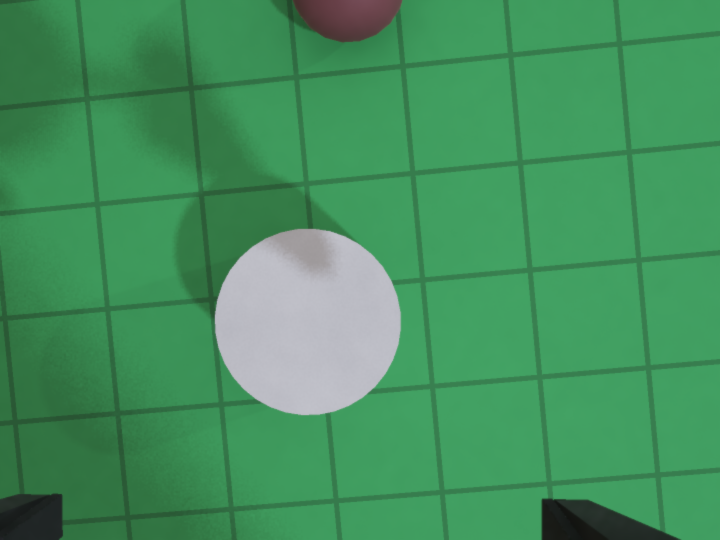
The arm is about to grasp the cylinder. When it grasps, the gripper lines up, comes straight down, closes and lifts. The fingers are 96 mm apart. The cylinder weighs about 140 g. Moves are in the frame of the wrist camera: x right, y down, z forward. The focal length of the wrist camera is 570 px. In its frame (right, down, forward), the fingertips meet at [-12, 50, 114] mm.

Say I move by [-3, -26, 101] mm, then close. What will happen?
It's held firmly, and lifts cleanly.

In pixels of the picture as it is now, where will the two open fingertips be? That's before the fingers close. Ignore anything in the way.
[193, 333] and [447, 333]

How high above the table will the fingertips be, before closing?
31 mm

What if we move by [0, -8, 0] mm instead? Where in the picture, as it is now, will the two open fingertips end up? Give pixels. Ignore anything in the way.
[63, 473] and [540, 477]
